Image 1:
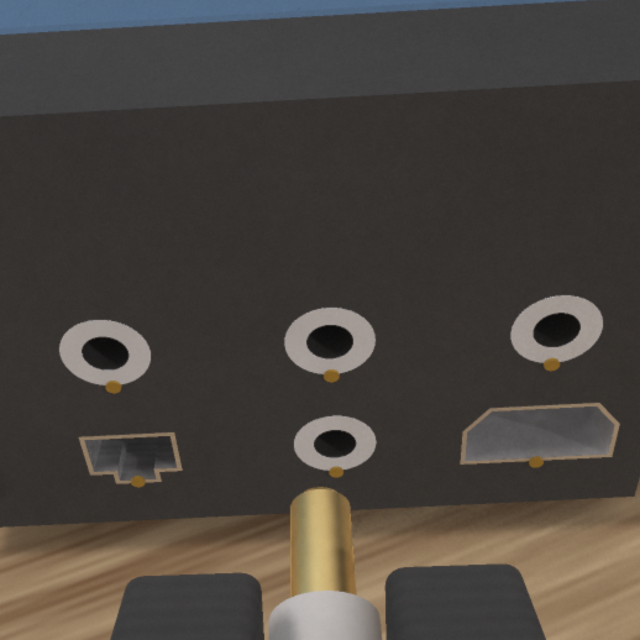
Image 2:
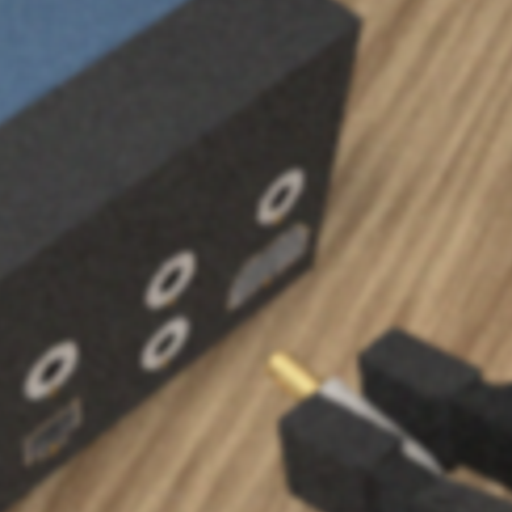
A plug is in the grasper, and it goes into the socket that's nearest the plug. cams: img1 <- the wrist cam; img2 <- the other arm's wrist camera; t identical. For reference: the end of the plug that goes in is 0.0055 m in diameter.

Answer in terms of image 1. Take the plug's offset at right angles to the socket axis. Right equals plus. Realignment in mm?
2.0 mm

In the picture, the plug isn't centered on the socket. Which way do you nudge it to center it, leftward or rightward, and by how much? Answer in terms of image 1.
Rightward, 2.0 mm

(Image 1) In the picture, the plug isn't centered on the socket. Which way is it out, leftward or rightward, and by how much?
Leftward, 2.0 mm

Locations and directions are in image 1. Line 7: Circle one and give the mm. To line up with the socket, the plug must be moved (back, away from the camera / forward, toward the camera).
Back, away from the camera, 5.7 mm
